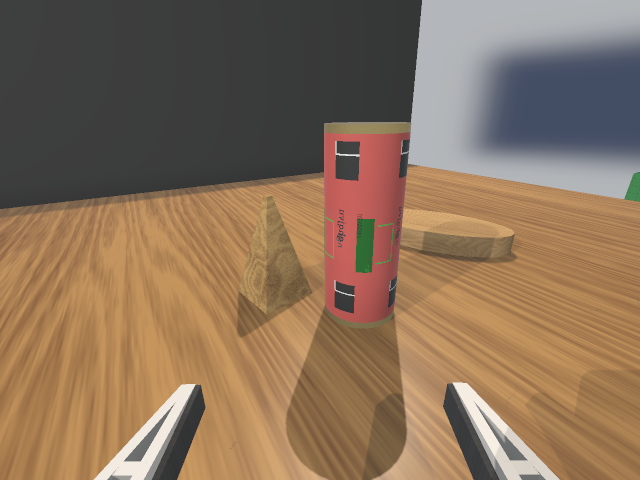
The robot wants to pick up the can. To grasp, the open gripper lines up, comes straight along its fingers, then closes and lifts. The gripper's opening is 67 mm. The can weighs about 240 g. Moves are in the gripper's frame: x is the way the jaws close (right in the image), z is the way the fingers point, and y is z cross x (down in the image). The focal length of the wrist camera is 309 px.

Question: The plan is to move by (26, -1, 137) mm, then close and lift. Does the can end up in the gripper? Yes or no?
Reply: Yes
